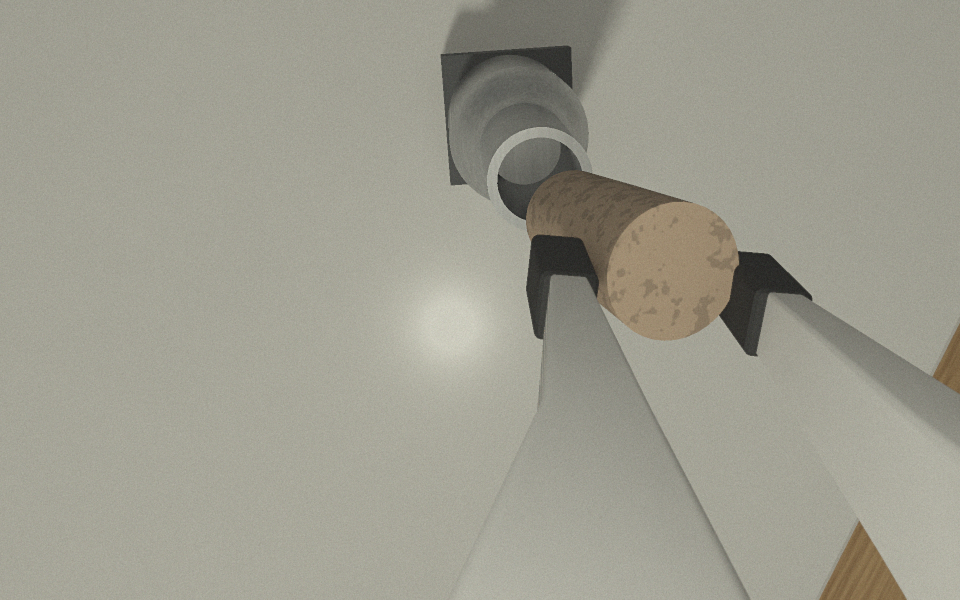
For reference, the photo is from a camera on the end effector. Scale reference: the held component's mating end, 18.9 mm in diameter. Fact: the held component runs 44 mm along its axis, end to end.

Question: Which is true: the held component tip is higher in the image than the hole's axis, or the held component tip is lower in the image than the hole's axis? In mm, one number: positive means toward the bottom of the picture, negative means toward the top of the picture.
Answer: -2.2

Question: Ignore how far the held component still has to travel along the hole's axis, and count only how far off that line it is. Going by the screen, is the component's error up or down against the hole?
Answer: The error is up on the screen.

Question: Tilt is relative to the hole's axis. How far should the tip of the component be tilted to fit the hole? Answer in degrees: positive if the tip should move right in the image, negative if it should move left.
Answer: +12°

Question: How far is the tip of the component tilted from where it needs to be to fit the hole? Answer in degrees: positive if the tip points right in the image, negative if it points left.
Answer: -12°

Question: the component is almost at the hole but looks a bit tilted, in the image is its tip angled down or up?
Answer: its tip is angled down.

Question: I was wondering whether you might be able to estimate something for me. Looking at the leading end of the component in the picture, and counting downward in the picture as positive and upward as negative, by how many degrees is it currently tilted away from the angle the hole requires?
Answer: +3°

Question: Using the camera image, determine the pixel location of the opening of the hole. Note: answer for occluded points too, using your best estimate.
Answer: (540, 180)

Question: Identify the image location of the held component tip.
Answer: (572, 218)

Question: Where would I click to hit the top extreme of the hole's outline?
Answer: (540, 137)

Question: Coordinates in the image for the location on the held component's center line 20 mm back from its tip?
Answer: (612, 239)

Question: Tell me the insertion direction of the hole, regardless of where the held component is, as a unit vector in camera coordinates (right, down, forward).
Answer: [-0.04, -0.32, 0.95]

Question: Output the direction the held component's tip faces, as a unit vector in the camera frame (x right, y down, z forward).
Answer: [-0.24, -0.26, 0.93]

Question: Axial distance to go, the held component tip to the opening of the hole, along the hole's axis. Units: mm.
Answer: Can't tell exactly from nearly end-on: probably 34 to 57 mm. A side view would help.

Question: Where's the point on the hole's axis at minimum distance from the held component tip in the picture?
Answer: (564, 229)

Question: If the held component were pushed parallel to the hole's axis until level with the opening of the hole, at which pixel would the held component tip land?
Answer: (546, 170)
